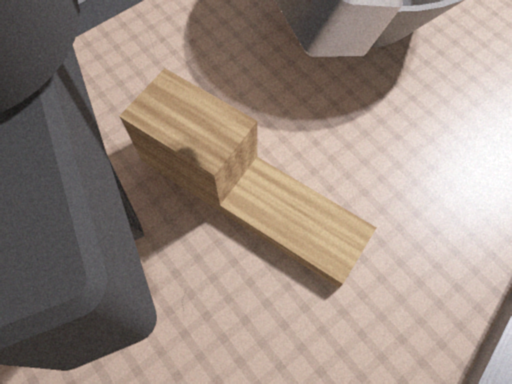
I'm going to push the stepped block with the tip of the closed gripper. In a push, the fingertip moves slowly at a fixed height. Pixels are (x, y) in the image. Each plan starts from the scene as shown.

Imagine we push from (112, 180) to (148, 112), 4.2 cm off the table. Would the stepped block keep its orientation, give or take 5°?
No.

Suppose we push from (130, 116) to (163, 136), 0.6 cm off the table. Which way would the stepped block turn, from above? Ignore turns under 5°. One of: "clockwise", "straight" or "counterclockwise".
straight

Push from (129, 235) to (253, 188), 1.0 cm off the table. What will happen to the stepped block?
It slides, and turns counterclockwise by about 20° (seen from above).
